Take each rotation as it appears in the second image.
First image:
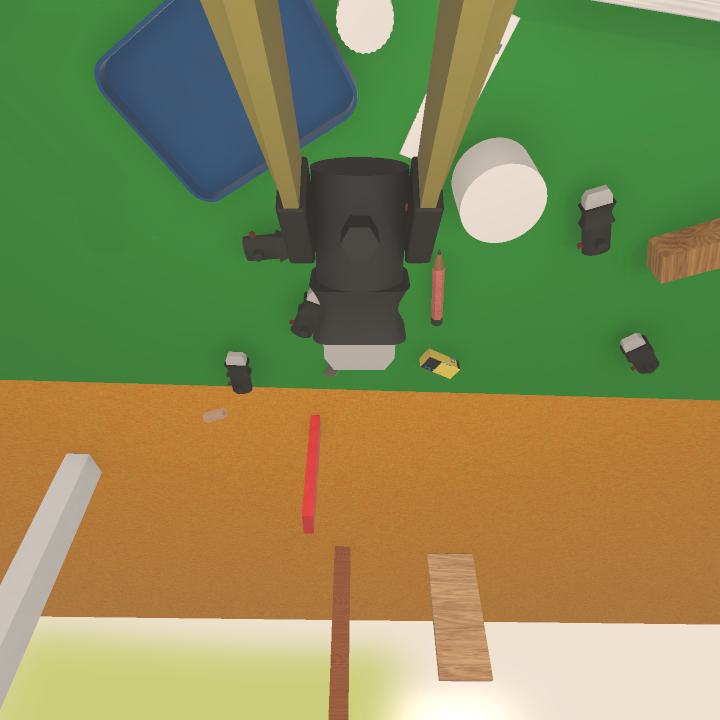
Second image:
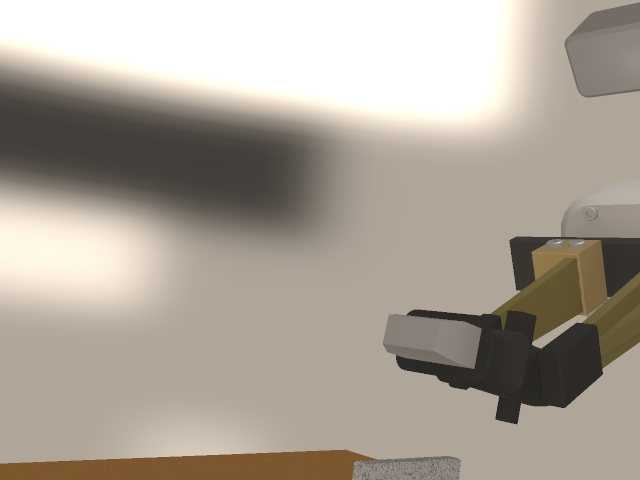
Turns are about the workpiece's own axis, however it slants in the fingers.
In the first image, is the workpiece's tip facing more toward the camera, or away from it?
Away
